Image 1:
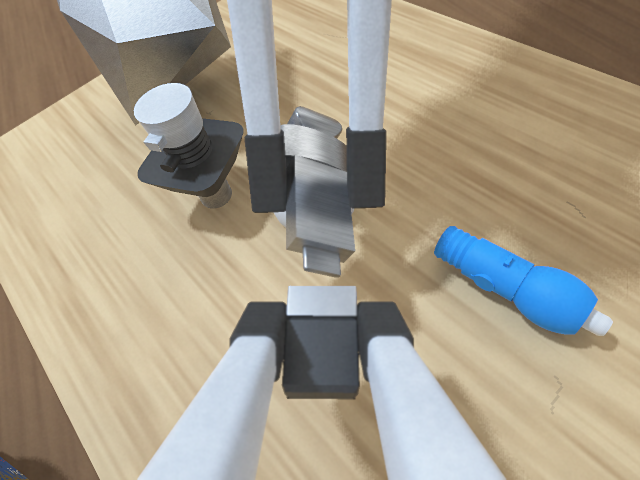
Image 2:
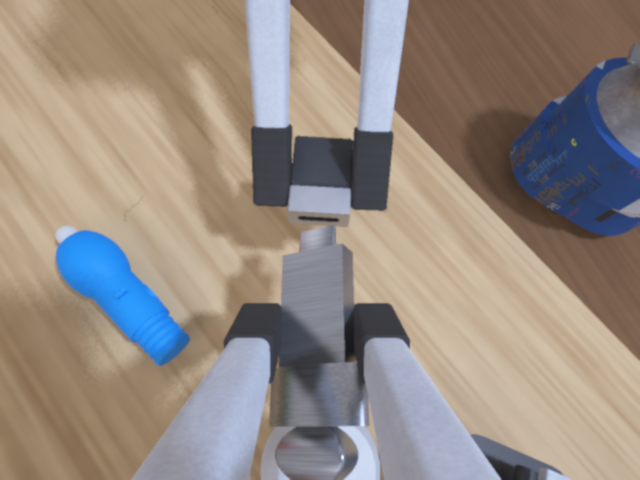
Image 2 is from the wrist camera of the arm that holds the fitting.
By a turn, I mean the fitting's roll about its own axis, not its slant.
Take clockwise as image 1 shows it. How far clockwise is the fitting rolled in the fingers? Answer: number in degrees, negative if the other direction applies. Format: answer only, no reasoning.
28
